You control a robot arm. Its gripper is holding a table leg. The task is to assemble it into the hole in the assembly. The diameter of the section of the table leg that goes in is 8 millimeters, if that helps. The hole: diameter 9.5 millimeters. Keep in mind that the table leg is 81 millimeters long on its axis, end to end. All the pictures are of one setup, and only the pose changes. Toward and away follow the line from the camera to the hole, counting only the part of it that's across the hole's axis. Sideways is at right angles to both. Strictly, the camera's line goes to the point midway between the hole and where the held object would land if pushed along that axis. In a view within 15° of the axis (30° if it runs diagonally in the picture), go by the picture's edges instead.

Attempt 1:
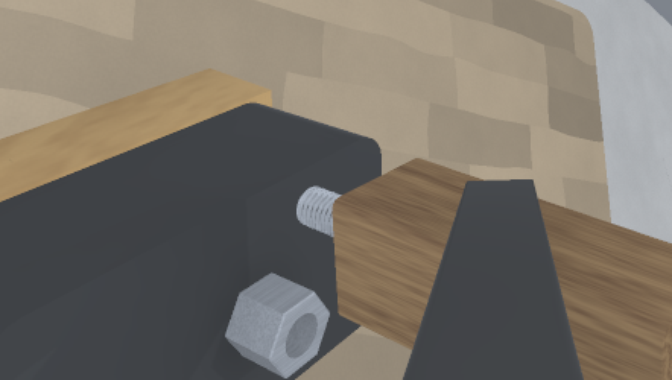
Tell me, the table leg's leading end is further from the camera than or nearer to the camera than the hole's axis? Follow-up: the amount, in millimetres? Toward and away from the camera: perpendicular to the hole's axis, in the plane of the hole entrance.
22 mm nearer
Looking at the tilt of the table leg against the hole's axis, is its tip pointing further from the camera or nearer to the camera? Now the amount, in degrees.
6° further
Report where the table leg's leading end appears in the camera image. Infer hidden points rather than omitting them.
(310, 205)
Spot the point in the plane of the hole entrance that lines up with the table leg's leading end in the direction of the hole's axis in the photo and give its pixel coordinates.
(295, 199)

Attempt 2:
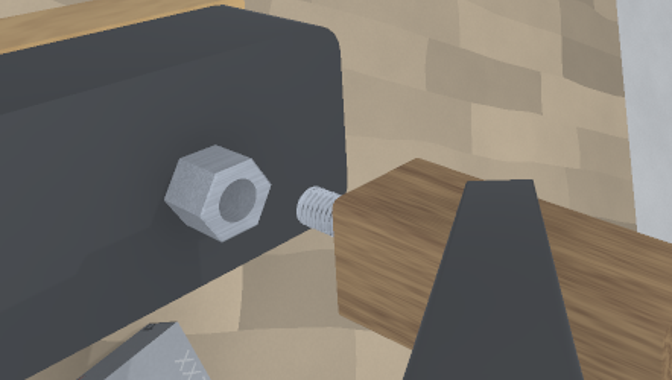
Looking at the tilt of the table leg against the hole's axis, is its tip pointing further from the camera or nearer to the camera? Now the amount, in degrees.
0°
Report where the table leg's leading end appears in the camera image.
(310, 205)
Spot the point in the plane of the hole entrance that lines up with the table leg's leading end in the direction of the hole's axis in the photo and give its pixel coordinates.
(243, 177)

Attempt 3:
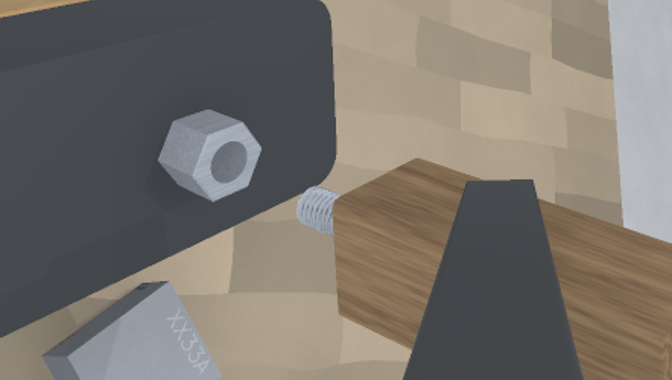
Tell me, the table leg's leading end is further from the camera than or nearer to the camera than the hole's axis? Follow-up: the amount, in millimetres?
1 mm nearer
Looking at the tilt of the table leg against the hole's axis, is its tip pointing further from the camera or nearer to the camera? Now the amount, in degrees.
1° further
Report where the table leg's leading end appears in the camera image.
(310, 205)
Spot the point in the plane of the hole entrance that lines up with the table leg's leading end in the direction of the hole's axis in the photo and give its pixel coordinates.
(221, 165)

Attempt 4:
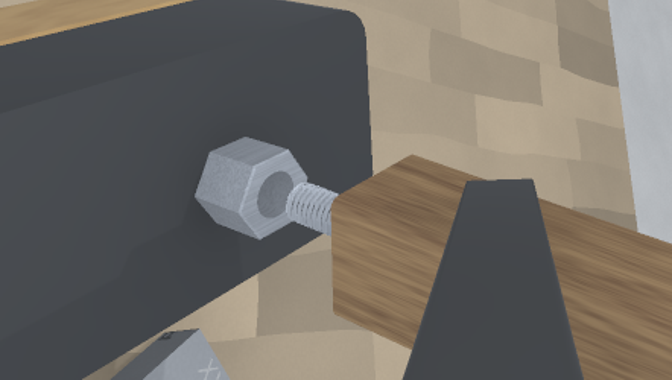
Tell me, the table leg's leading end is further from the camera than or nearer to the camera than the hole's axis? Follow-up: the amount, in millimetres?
0 mm
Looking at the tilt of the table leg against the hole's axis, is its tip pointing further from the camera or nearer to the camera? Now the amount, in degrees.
2° nearer
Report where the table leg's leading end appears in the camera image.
(299, 200)
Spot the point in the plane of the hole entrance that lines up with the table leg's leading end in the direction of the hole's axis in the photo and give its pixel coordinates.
(275, 192)

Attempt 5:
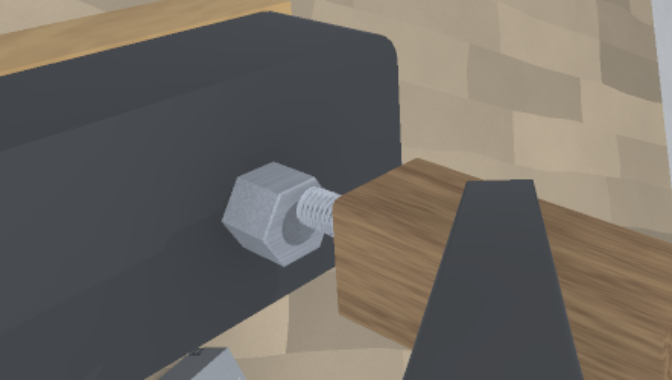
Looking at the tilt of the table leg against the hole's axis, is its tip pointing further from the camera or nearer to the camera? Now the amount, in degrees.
0°
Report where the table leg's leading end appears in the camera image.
(310, 205)
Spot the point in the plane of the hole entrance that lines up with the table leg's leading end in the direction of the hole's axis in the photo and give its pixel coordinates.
(305, 202)

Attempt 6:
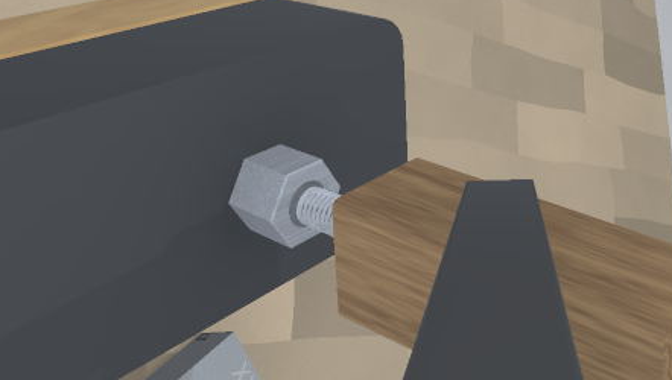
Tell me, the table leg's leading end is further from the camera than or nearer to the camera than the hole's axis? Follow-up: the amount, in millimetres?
0 mm
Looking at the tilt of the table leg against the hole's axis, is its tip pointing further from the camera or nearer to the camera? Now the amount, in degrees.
0°
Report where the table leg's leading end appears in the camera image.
(310, 205)
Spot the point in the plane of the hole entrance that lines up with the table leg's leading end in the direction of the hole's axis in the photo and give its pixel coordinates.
(307, 203)

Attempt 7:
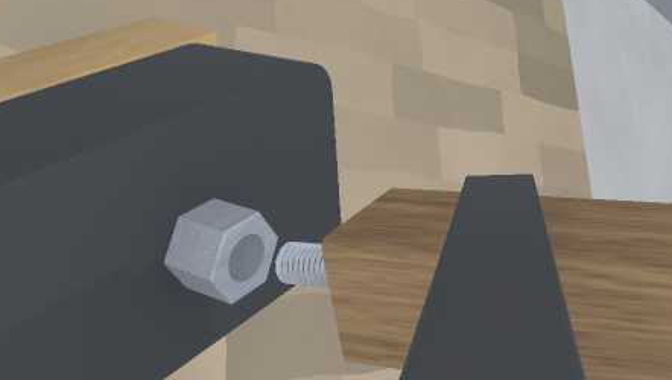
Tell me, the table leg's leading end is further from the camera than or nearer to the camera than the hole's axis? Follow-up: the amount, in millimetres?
1 mm nearer
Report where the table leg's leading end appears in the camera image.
(288, 262)
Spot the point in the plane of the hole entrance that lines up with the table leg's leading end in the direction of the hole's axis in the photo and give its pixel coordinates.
(247, 248)
